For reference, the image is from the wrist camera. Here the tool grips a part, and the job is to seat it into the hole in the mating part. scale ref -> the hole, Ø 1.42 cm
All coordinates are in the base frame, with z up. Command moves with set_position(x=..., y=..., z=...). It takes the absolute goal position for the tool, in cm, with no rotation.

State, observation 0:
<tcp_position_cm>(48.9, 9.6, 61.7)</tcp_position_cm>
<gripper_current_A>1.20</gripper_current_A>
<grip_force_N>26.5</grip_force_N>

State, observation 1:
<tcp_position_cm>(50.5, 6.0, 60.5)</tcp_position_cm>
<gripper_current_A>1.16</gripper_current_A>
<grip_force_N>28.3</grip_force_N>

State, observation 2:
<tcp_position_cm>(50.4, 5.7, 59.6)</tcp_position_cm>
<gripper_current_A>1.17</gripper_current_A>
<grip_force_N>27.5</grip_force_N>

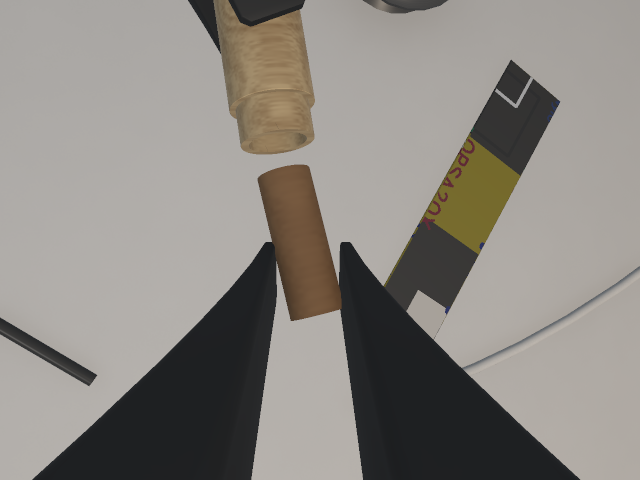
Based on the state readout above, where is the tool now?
(50.4, 5.7, 59.6)
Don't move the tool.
set_position(x=50.4, y=5.7, z=59.6)
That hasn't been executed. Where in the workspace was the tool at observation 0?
(48.9, 9.6, 61.7)
